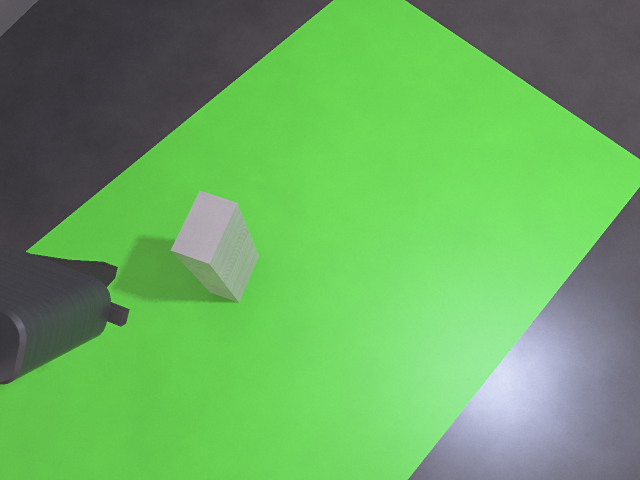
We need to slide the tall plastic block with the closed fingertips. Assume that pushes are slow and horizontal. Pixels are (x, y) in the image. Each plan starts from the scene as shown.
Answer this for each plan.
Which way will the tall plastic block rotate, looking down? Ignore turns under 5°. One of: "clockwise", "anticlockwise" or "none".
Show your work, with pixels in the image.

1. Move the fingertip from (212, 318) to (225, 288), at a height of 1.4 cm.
Center of mass: (222, 253)
Looking along the push, its line passes 0.1 cm right of the center of mass.
That leaves almost no lever to turn it.
Answer: none

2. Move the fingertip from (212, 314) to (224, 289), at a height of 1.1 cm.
Center of mass: (222, 253)
The line of the push goes through the center of mass.
That leaves almost no lever to turn it.
Answer: none
